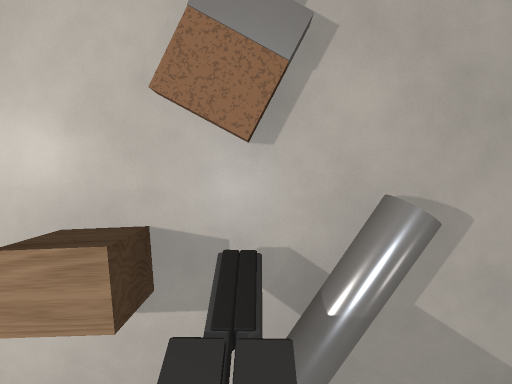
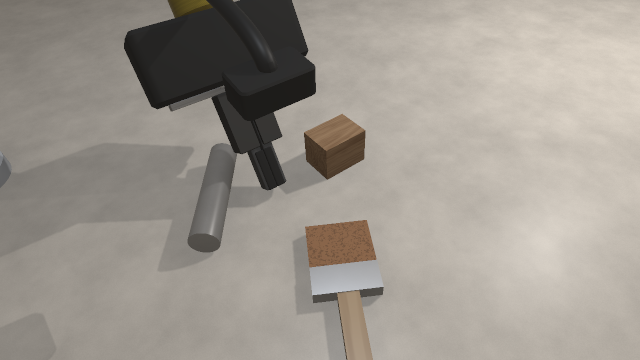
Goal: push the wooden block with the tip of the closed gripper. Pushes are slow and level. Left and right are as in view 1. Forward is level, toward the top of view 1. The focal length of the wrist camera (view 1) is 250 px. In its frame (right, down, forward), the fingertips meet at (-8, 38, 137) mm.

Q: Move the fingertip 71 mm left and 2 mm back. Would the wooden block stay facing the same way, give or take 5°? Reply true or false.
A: true
